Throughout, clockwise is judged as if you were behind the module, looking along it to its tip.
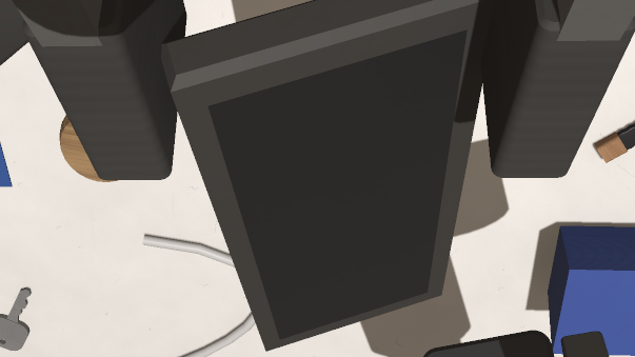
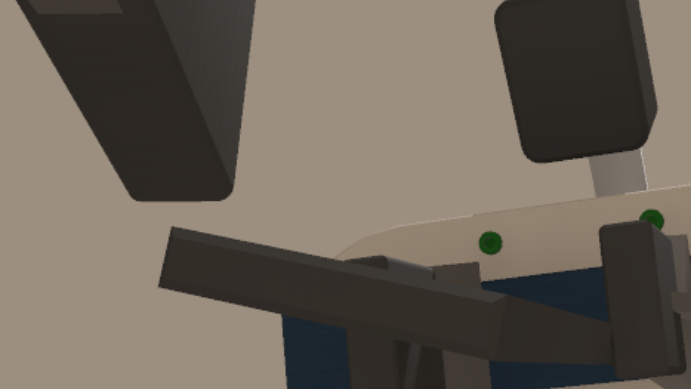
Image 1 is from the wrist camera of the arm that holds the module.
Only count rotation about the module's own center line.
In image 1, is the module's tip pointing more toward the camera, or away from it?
Away
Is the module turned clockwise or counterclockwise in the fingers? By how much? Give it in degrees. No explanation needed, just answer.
18 degrees counterclockwise
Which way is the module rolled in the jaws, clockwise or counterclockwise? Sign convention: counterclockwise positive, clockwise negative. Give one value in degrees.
18
